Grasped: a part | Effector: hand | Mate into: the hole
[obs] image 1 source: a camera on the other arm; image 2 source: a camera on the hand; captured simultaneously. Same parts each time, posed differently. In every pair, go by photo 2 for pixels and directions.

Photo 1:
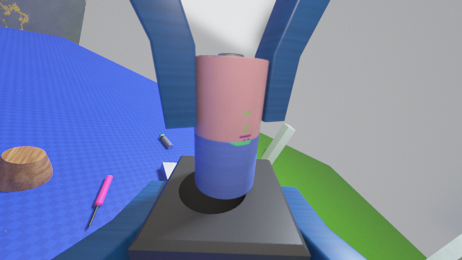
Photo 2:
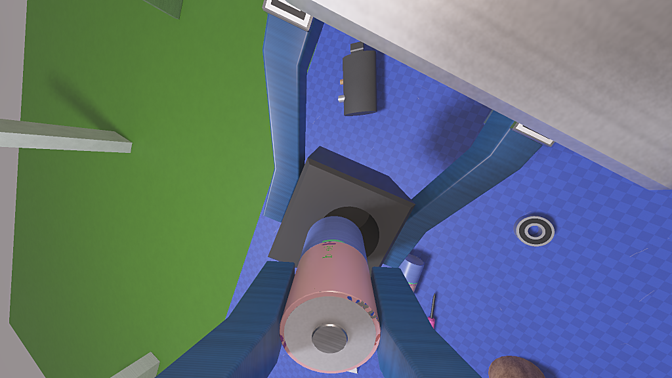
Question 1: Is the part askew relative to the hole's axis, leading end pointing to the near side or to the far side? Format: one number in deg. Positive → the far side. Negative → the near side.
0
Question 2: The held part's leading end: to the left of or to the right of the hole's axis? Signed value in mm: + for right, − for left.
-6.2
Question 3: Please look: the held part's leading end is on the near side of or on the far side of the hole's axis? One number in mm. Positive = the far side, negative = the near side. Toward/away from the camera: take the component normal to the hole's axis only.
3.2
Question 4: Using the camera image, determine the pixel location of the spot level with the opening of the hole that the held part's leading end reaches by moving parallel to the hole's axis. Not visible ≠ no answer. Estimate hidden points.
(334, 242)

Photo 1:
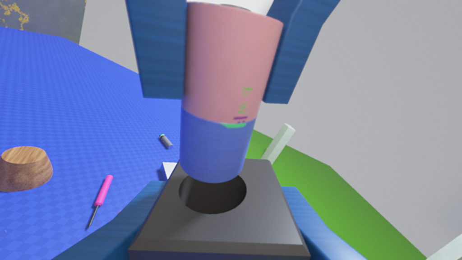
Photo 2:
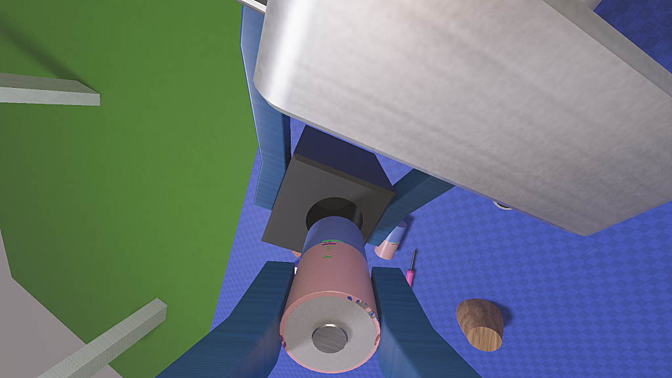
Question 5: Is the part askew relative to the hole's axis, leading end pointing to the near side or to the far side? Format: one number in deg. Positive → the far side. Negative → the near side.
11
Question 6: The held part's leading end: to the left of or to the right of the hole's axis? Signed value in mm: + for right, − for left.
-0.2
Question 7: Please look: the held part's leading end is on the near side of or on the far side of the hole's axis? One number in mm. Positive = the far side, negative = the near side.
3.3
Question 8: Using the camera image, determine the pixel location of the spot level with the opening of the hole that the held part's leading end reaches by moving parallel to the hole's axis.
(334, 227)

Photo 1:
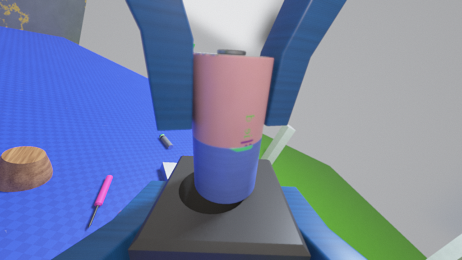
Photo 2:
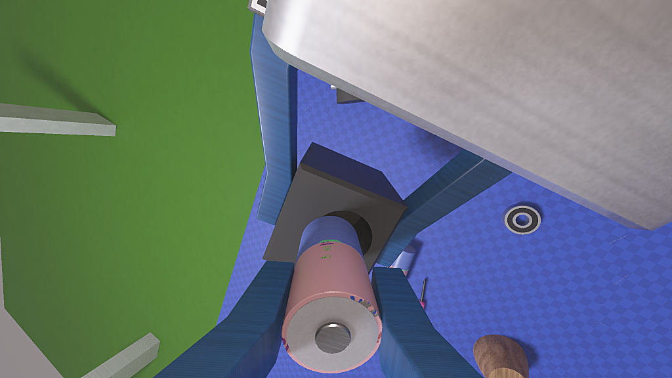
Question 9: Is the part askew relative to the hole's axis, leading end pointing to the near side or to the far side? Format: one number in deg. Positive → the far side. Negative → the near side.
4
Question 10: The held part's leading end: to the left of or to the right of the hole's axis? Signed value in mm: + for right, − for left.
-5.6
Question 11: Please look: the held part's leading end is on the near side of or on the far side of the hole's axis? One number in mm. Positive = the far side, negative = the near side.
1.1
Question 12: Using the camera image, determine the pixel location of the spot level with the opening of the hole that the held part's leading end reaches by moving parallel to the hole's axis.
(329, 240)

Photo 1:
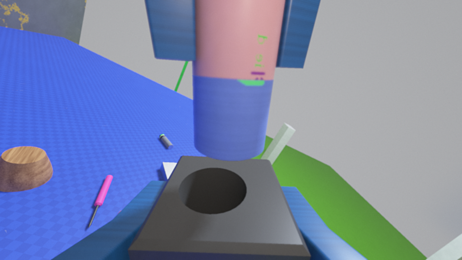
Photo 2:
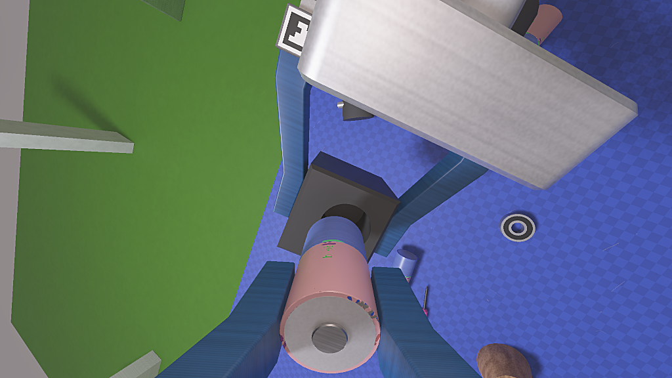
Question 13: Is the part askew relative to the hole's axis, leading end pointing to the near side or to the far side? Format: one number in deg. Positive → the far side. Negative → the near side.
0
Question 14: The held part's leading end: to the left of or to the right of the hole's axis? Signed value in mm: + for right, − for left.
-5.0
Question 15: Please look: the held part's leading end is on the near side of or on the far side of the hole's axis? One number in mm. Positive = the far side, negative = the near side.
-2.2
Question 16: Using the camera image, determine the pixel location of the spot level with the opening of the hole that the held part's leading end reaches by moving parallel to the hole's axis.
(335, 224)

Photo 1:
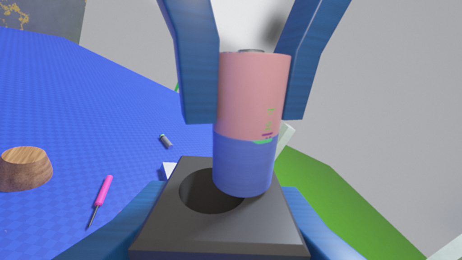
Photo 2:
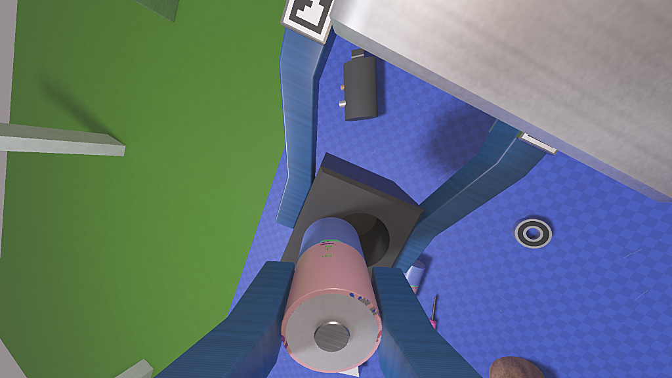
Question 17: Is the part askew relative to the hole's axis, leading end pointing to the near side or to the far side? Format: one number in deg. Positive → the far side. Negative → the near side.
1
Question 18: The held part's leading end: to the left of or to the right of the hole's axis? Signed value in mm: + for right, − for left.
-13.1
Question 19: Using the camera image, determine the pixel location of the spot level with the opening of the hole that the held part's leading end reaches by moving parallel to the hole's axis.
(331, 241)

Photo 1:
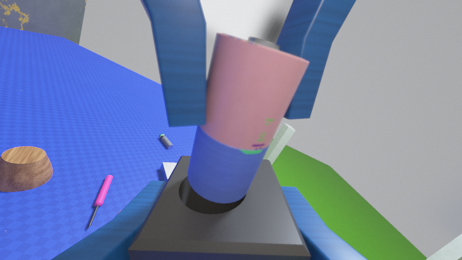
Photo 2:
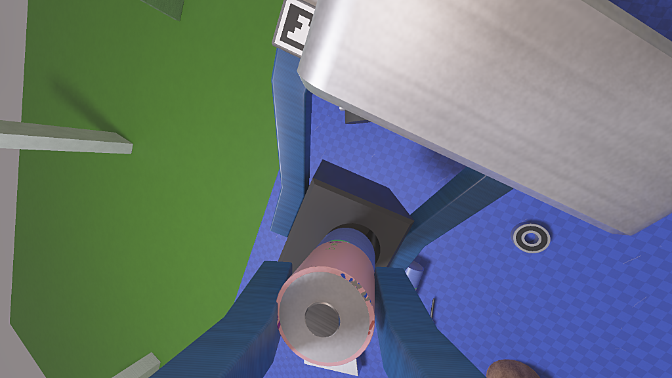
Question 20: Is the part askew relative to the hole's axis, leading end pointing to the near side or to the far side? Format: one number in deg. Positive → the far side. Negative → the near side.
13
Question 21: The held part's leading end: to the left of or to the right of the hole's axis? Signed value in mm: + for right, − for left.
-2.3
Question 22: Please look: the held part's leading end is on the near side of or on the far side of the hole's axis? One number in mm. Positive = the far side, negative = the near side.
-0.3
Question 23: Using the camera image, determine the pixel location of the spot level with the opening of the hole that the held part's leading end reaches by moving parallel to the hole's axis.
(346, 250)
